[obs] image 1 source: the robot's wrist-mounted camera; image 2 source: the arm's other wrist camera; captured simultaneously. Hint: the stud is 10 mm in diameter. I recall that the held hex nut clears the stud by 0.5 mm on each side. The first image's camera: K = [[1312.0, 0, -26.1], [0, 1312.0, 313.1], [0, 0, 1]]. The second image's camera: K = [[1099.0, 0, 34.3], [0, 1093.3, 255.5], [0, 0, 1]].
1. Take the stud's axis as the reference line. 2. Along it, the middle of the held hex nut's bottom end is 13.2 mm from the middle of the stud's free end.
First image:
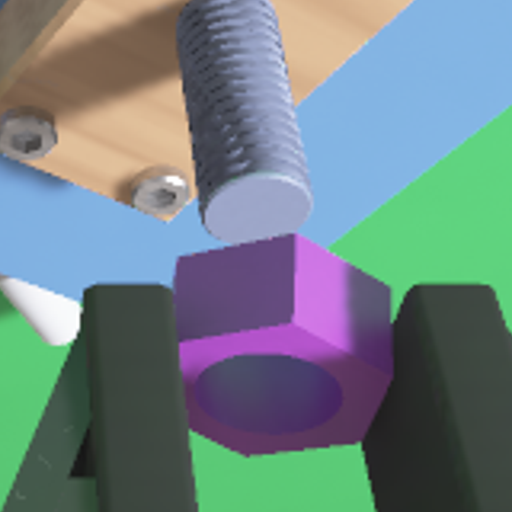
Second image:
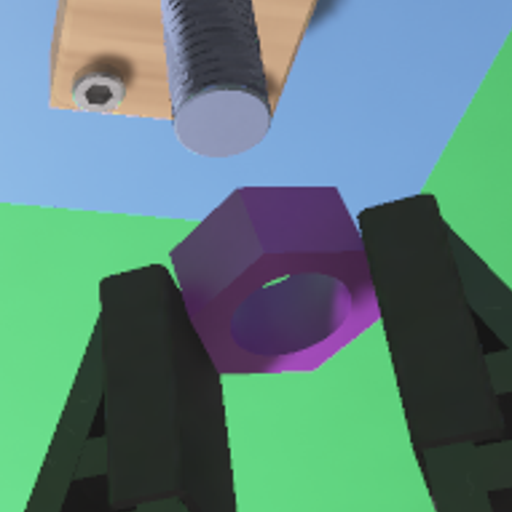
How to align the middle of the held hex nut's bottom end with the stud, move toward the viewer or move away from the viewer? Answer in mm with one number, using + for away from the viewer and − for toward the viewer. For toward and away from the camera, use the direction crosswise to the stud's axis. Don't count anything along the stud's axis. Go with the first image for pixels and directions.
4.6

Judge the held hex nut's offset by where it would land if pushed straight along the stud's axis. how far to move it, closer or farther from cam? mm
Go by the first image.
farther, 4.6 mm

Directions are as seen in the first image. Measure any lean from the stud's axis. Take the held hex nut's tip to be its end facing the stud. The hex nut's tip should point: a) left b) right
a

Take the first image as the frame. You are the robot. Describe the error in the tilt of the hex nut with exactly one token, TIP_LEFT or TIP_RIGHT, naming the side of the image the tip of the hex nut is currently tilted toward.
TIP_RIGHT

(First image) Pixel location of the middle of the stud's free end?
[257, 213]

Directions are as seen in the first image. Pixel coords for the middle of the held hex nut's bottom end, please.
[271, 305]

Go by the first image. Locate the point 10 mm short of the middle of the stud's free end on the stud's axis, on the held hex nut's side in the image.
[272, 305]

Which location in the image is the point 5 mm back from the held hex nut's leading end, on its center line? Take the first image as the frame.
[269, 357]

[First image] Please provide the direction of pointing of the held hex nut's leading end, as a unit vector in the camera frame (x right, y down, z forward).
[0.17, -0.80, 0.58]

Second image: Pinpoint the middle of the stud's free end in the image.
[222, 124]

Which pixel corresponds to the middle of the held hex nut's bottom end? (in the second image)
[263, 248]

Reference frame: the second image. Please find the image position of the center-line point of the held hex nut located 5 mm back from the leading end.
[278, 287]

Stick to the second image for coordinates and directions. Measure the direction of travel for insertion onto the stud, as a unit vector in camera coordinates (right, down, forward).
[0.02, -0.76, 0.65]

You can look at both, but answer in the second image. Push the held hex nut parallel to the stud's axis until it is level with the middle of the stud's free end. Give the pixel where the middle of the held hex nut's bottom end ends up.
[247, 150]

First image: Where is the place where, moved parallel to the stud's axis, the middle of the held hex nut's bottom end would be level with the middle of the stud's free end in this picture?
[251, 179]
